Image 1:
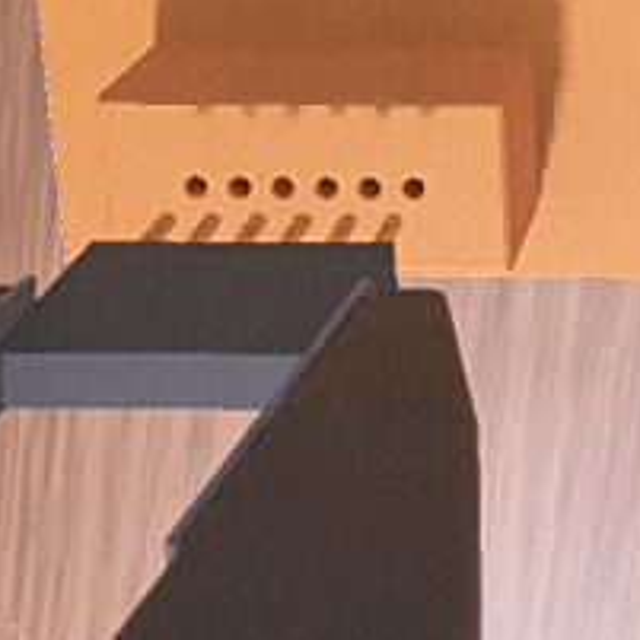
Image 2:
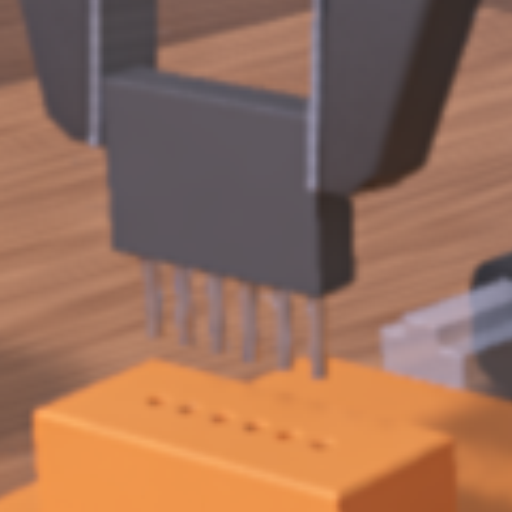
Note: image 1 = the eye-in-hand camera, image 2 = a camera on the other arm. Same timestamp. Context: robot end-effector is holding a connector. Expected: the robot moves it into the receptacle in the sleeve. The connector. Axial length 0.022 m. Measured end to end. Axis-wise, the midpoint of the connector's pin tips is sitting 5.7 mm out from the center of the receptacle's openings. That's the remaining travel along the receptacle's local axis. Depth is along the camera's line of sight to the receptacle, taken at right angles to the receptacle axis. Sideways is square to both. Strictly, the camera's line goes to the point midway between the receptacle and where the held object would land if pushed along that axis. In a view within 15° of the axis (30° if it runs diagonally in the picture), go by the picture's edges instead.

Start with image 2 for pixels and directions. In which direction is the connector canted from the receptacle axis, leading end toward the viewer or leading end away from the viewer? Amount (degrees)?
0 degrees
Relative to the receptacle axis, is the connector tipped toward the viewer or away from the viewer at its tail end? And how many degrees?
0 degrees
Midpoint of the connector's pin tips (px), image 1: (280, 220)
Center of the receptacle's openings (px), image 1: (304, 187)
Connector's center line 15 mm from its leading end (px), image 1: (208, 321)
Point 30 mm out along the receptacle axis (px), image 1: (152, 397)
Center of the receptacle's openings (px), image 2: (239, 421)
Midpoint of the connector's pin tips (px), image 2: (235, 356)
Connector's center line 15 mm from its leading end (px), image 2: (226, 179)
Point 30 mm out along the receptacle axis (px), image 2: (219, 66)
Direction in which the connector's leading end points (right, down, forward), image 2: [0.06, 0.96, 0.28]
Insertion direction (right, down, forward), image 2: [0.06, 0.96, 0.28]
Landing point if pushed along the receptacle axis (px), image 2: (239, 421)
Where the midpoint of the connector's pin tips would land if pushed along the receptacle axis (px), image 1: (304, 187)
